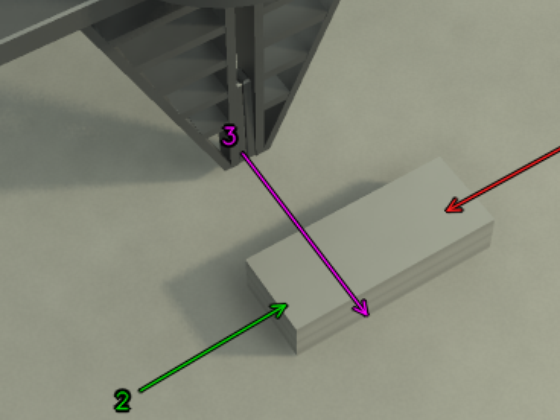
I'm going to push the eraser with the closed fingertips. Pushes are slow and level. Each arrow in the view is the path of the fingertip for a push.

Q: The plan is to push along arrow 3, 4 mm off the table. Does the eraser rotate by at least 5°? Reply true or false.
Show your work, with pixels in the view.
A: The push goes from (242, 153) to (366, 314).
In the view, it goes mostly down.
The center of mass is at (370, 253).
The push's line passes left of the center of mass.
Pushing down, left of the center of mass, turns it counterclockwise.
Answer: true
